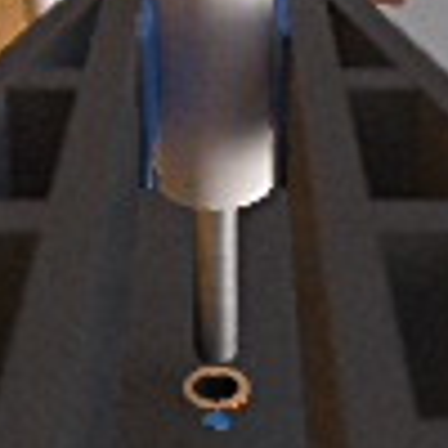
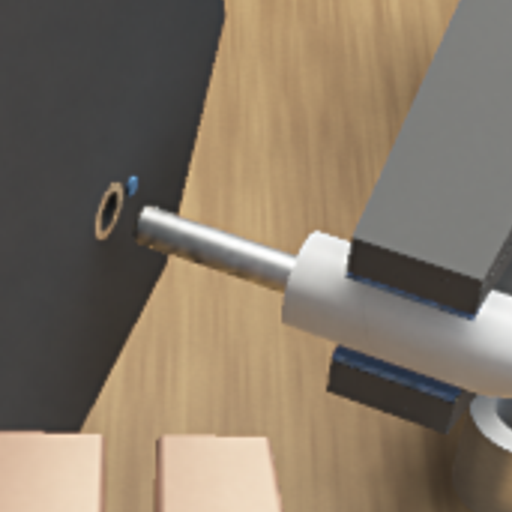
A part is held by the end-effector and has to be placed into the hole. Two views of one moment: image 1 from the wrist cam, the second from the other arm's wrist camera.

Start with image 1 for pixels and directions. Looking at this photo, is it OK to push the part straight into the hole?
Yes. It's lined up and straight, so push it straight in.
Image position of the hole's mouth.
(216, 387)
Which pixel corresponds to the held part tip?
(215, 355)
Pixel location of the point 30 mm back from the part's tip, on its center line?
(214, 53)
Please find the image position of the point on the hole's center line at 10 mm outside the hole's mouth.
(216, 295)
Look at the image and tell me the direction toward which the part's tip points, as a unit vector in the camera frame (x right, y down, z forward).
[0.00, 0.93, 0.36]
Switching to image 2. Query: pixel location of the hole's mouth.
(108, 211)
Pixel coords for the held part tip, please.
(138, 223)
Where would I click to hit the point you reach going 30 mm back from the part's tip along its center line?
(414, 317)
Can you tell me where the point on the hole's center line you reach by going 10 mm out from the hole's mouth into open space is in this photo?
(196, 241)
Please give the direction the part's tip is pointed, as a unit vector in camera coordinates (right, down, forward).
[-0.89, -0.34, 0.29]
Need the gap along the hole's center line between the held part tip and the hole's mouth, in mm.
4 mm
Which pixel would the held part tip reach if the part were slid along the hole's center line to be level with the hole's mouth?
(108, 212)
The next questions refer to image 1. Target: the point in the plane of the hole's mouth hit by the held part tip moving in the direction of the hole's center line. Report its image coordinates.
(215, 386)
